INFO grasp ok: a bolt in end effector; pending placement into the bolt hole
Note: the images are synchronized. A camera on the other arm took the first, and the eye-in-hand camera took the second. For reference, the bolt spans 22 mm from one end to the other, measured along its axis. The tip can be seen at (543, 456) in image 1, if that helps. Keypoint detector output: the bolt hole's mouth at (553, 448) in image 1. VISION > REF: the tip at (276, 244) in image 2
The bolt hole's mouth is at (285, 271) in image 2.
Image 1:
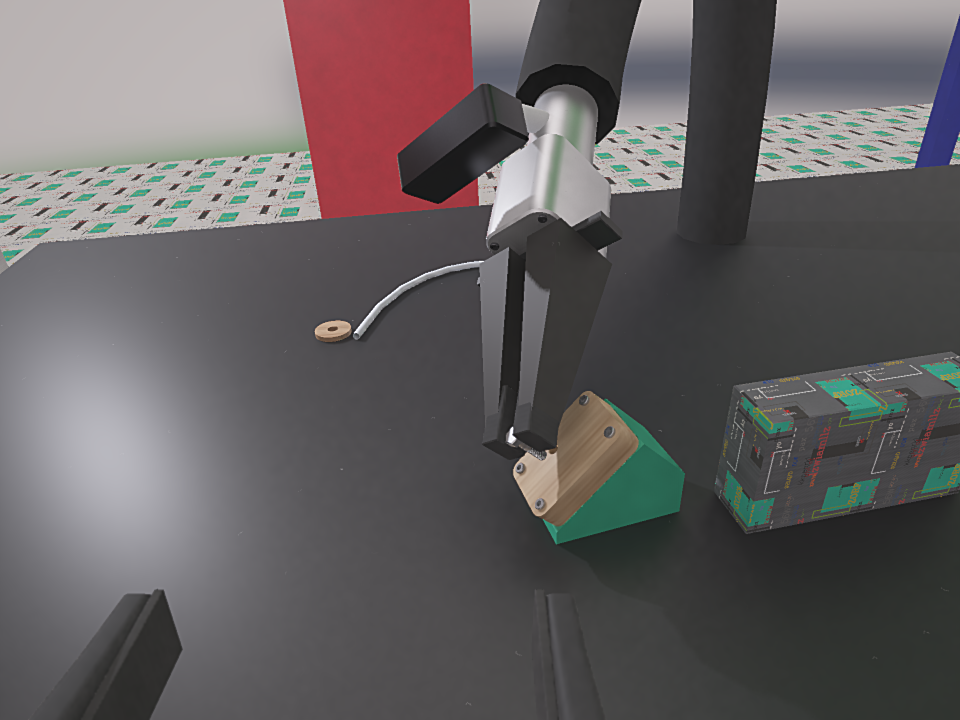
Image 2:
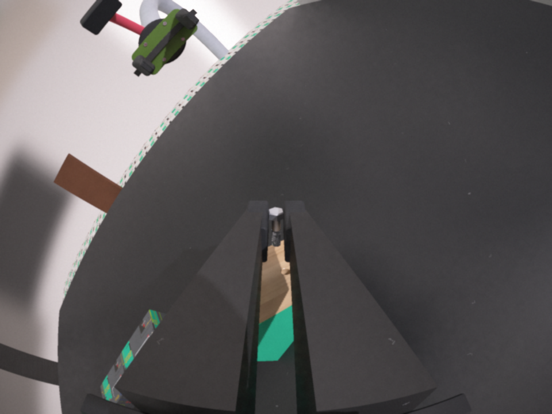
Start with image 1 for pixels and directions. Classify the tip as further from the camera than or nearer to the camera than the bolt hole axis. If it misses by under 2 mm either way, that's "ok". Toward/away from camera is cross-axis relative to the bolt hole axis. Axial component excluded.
Nearer
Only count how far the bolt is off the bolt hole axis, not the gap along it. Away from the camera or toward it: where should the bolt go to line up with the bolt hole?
Away from it
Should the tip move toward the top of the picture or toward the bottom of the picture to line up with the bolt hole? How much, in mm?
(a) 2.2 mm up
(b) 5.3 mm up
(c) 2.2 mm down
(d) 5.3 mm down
b
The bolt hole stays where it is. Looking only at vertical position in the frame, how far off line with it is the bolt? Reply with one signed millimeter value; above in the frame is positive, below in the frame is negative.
-5.3 mm
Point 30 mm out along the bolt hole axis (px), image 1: (510, 422)
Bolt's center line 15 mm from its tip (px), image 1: (521, 441)
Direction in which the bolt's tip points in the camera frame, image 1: [0.69, 0.50, 0.51]
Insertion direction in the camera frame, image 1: [0.70, 0.48, 0.52]
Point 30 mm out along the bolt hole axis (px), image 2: (286, 224)
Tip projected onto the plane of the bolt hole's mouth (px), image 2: (276, 260)
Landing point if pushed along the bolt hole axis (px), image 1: (559, 465)
